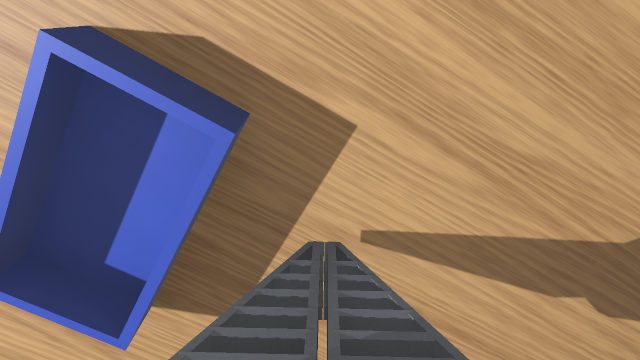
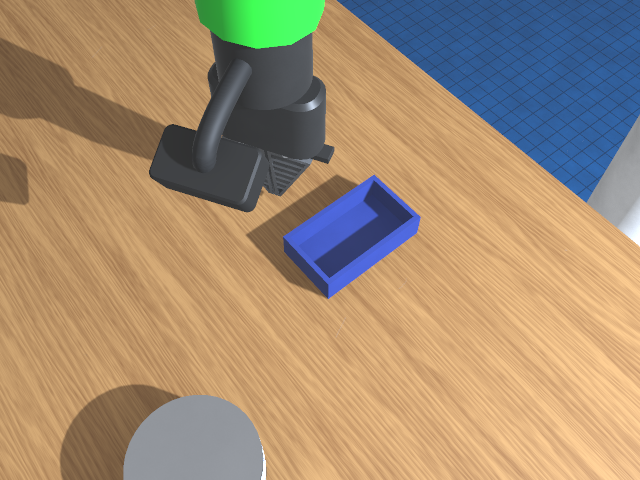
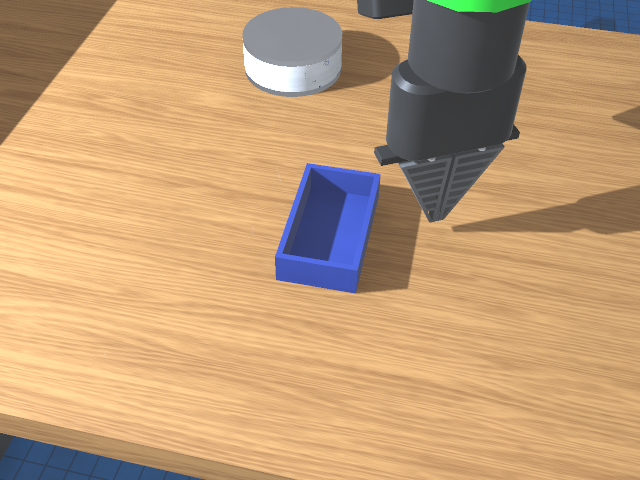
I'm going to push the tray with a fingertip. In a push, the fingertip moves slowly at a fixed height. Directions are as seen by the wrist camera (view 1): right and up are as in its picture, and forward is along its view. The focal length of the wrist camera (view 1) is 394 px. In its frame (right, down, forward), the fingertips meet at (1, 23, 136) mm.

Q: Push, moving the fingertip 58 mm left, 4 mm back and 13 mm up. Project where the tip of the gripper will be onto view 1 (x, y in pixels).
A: (149, 212)

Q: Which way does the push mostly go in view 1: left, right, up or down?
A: left

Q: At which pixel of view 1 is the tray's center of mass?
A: (113, 197)

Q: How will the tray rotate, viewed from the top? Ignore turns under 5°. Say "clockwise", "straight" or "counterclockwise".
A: straight
